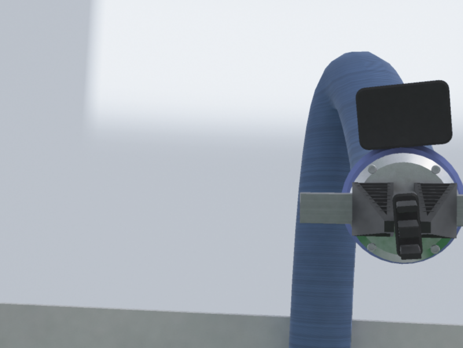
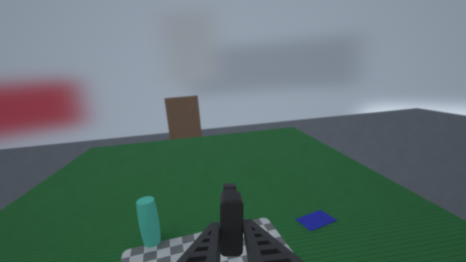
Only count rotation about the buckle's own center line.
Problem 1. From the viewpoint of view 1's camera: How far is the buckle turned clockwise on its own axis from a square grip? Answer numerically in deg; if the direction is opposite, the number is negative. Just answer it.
-5
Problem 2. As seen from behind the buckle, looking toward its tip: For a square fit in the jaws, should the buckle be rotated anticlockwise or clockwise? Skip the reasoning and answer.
Anticlockwise
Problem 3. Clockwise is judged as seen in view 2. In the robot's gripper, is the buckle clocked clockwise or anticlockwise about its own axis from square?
Clockwise
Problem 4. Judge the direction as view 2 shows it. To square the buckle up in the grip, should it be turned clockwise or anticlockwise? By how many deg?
Anticlockwise, 5 deg
